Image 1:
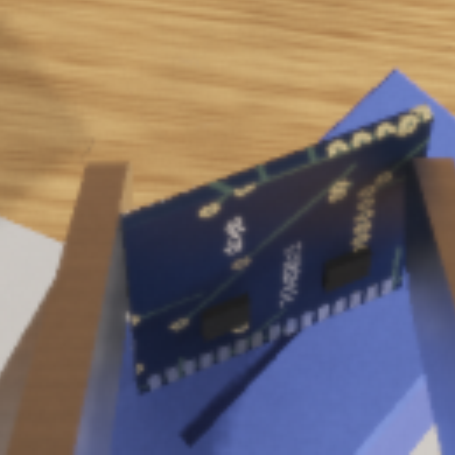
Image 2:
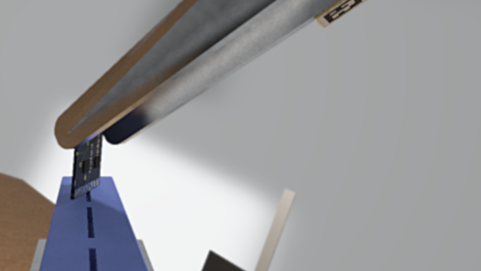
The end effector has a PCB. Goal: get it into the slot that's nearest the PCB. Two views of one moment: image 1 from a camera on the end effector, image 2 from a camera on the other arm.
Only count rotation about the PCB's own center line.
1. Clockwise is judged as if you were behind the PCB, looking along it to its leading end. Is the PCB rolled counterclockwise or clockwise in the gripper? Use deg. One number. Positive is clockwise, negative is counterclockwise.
-20

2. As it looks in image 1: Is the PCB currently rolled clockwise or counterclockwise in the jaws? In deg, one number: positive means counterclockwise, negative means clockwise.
20

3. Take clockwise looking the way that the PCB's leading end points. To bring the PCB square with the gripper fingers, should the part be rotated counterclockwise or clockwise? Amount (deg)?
clockwise, 20°

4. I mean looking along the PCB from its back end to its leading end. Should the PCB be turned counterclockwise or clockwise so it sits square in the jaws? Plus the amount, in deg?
clockwise, 20°
